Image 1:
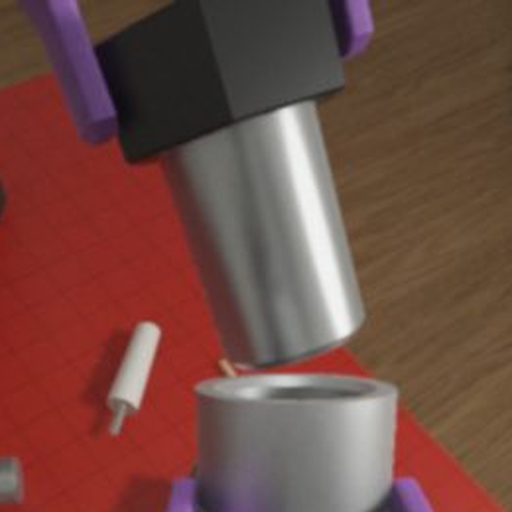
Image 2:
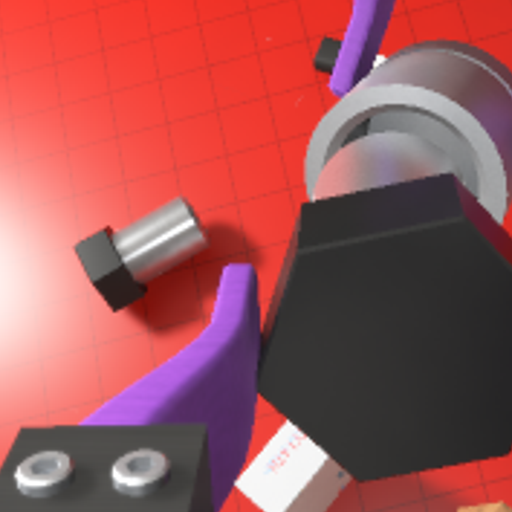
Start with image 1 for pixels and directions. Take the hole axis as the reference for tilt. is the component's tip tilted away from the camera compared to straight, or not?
yes
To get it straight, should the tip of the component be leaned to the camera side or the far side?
Lean it 10.1° to the camera side.
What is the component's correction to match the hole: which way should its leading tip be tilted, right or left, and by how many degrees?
Left, 16.8 degrees
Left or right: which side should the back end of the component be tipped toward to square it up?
Right
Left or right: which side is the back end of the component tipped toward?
Left
